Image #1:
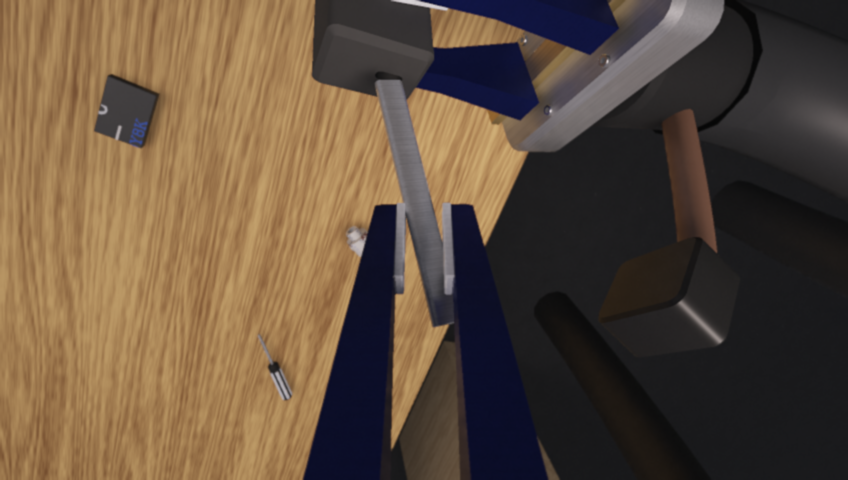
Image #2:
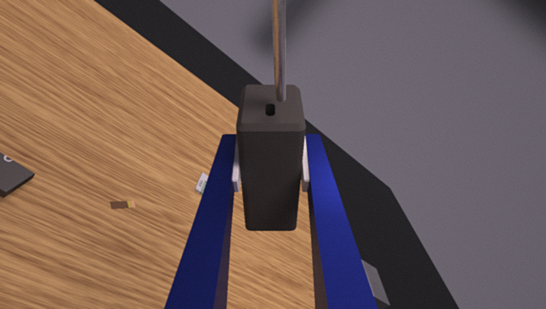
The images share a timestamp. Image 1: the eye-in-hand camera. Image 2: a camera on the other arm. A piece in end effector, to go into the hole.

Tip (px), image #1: (388, 82)
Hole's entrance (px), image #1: (388, 77)
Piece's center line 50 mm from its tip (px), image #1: (423, 228)
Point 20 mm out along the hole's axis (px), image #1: (390, 127)
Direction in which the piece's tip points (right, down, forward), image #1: [-0.23, -0.95, 0.23]
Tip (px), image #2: (280, 94)
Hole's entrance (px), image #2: (270, 109)
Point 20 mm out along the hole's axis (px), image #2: (270, 61)
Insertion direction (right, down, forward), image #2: [0.00, 0.77, 0.64]
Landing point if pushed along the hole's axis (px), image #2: (279, 107)
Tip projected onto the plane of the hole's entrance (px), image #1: (387, 68)
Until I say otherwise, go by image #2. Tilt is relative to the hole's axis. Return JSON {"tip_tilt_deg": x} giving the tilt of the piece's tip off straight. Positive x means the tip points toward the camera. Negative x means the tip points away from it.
{"tip_tilt_deg": -12}
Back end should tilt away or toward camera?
away
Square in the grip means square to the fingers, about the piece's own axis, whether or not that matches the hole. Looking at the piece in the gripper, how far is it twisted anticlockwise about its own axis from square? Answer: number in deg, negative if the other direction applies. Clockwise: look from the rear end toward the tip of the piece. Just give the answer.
-21
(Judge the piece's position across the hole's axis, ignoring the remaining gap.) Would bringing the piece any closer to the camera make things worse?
No
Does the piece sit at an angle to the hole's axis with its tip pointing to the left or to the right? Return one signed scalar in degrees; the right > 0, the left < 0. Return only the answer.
2
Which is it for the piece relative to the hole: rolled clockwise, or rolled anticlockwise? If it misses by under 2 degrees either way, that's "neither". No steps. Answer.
Anticlockwise
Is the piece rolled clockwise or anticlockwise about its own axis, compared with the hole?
Anticlockwise
